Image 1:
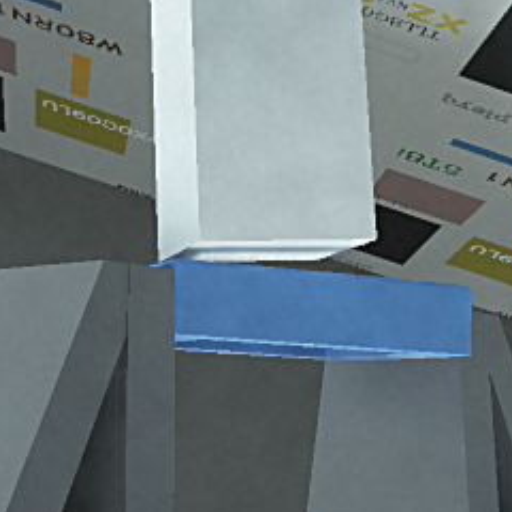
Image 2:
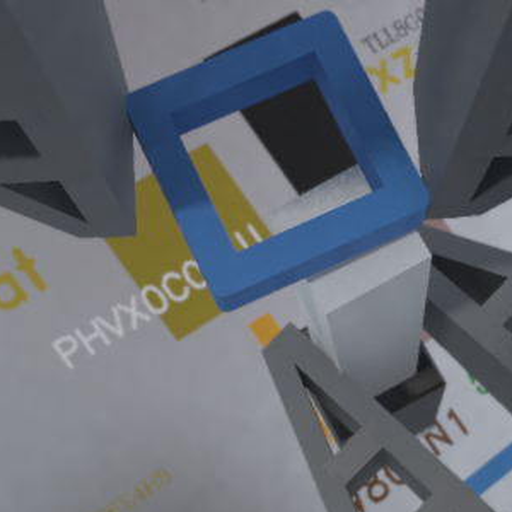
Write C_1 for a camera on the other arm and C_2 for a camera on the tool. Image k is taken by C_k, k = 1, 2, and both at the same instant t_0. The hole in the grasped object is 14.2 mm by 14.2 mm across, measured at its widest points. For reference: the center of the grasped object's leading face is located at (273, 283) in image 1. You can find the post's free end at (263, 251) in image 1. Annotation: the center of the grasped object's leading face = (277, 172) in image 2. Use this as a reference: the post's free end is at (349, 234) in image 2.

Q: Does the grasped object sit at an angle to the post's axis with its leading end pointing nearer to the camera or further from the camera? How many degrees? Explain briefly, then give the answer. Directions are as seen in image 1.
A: If it were straight, the grasped object would be seen about 85° from end-on
It's seen about 85° from end-on
Its back end leans 85 - 85 = 0°
=> 0 degrees
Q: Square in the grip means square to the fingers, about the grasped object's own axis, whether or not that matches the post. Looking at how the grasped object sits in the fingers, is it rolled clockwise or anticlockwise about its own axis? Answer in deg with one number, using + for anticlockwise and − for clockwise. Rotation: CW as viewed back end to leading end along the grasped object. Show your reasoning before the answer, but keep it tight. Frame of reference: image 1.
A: Across its leading end, its midline runs from (129, 271) to (407, 295)
Square in the fingers, that would run from (154, 267) to (375, 298)
So it's rolled about 22° anticlockwise
=> 22
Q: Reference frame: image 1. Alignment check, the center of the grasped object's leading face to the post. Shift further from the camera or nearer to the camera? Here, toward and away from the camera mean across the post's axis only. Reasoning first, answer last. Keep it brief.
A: Image 1: leading end at (273, 283), post at (263, 251)
Image 2: leading end at (277, 172), post at (349, 234)
Let g be the gap along the axis, d the offset away from image 1's camera, and s the offset to the right in image 1
s ≈ 0.6 mm
In image 1 it looks 2.3 mm out along the axis: 0.99 g + 0.11 d = 2.3
In image 2 it looks 6.3 mm out along the axis: 0.32 g + 0.73 d - 0.61 s = 6.3
Solving: g = 1.4 mm, d = 8.5 mm
=> Nearer
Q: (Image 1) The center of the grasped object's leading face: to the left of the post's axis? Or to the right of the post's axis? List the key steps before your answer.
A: Leading end at (273, 283), post at (263, 251)
Gap along the axis ≈ 1.4 mm
Pushed straight on, it lands at (272, 264)
Its miss has a component of 9.0 px to the right
Scale that way ≈ 14.98 px/mm
Offset = 9.0 / 14.98 = 0.6 mm
=> Right
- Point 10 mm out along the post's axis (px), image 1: (270, 412)
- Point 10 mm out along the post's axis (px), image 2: (345, 195)
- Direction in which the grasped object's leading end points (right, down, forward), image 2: [-0.02, 0.17, 0.99]
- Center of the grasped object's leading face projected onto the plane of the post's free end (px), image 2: (279, 178)
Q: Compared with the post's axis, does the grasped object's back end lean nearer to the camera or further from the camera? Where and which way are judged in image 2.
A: Further
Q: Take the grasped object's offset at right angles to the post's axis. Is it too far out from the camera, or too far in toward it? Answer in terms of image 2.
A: Too far out from the camera, 6.7 mm.
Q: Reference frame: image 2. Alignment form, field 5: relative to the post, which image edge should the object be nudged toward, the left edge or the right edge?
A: Right edge
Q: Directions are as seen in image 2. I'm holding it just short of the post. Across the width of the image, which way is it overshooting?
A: To the left.
